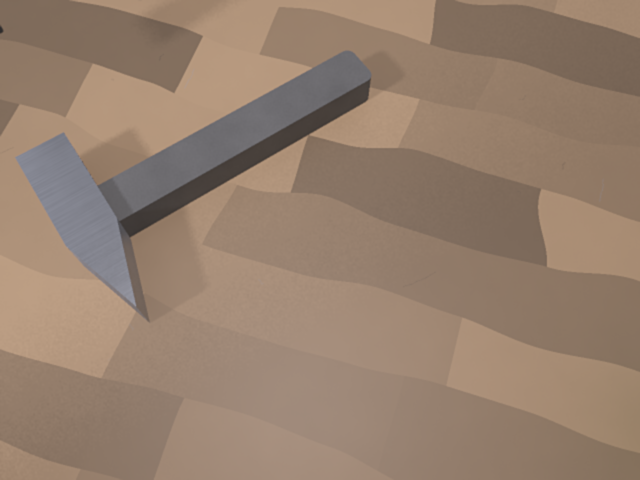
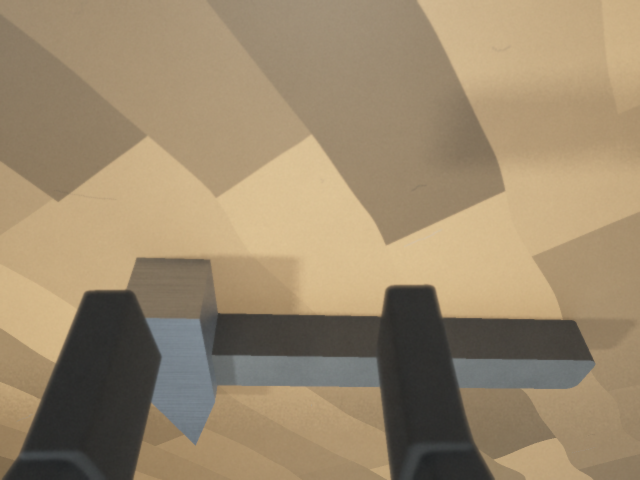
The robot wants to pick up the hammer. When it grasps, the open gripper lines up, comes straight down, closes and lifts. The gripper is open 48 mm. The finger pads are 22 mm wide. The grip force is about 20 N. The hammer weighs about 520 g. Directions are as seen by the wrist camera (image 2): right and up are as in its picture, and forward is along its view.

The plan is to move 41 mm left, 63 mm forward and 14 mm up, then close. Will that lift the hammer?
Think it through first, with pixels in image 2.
Open fingertips: (91, 251) and (234, 249)
Their height above the table: 10 mm
Way in: clear.
Between the pads: nothing. They close 3 mm to the side of it.
Answer: No.
